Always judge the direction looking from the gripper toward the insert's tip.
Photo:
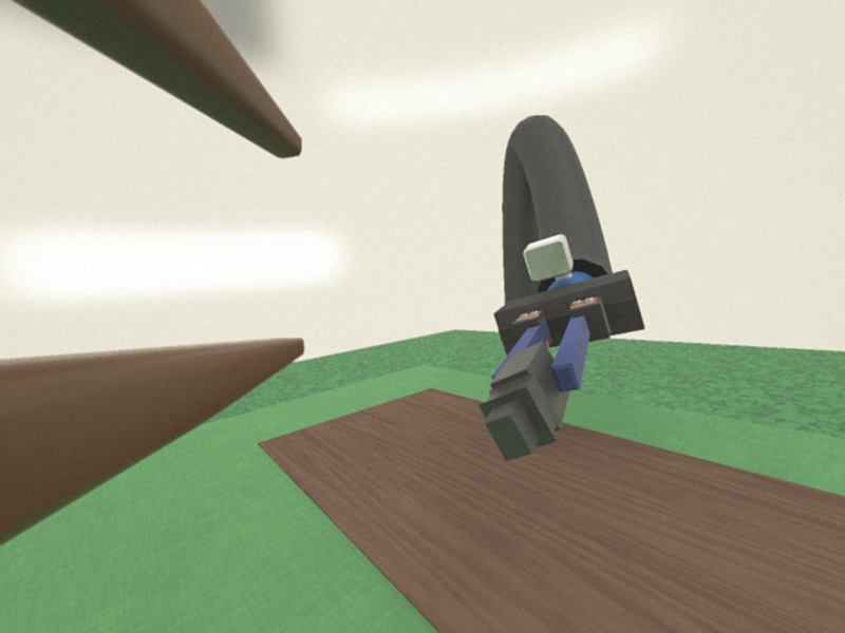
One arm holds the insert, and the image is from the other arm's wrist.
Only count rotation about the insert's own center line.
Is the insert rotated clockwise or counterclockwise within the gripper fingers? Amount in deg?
Clockwise, 12.5 deg
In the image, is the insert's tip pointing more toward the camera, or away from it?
Toward
